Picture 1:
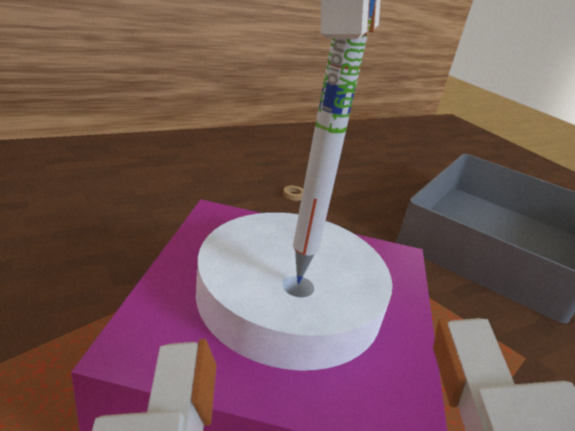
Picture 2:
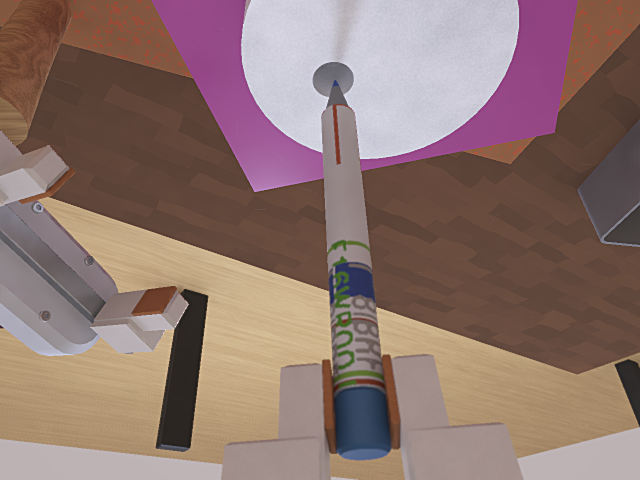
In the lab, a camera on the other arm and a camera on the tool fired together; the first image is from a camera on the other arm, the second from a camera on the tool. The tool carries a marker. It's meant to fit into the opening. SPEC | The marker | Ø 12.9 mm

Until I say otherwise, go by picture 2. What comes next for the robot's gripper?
It's lined up and straight, so push it straight in.
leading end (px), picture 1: (298, 282)
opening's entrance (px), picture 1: (298, 286)
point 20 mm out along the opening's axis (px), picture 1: (304, 255)
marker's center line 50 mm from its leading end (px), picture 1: (315, 198)
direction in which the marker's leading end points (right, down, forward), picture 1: [-0.15, 0.84, 0.52]
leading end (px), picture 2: (335, 81)
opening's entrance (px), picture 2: (333, 80)
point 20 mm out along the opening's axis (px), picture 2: (335, 112)
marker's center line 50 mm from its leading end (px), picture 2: (342, 170)
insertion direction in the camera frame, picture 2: [-0.03, -0.80, 0.59]
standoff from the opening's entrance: 2 mm
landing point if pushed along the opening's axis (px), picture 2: (335, 79)
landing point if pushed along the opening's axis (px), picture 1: (297, 285)
